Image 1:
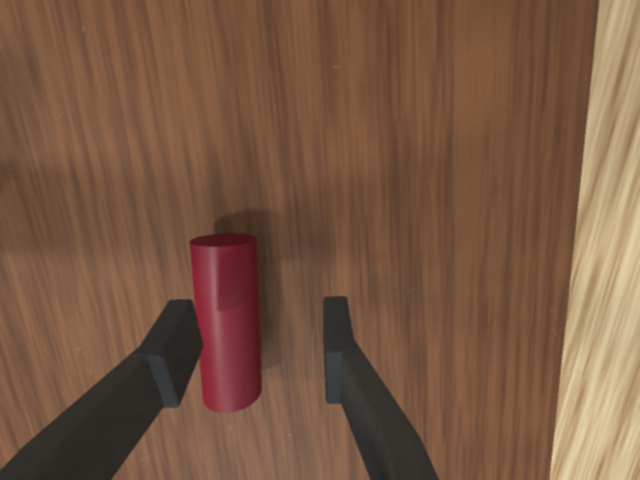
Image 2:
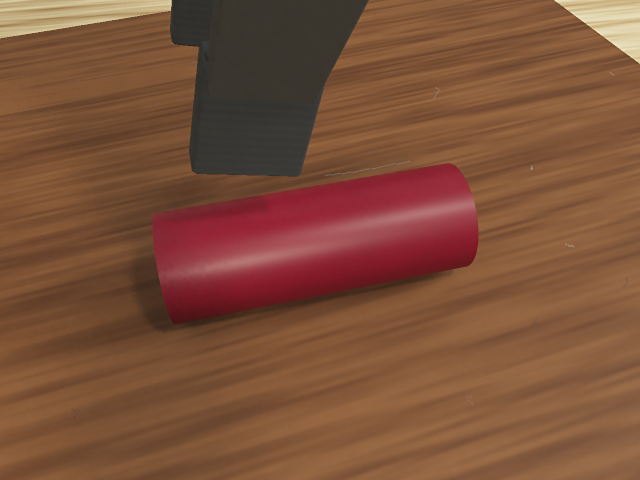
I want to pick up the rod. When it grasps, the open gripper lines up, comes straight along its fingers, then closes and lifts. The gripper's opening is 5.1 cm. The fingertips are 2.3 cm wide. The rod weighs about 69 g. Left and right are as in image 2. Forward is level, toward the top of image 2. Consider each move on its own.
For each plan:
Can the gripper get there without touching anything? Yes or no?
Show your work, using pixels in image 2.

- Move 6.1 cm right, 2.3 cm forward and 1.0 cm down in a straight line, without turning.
Path of the gripper's tip: [227, 94] to [432, 75]
Height above the table: 5.5 cm to 4.6 cm
Nothing is in the way.
Answer: Yes

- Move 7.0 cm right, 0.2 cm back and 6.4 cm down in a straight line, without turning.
Path of the gripper's tip: [227, 94] to [447, 249]
Height above the table: 5.5 cm to -0.9 cm
After 3.1 cm, a finger hits the rod at [376, 213].
Answer: No
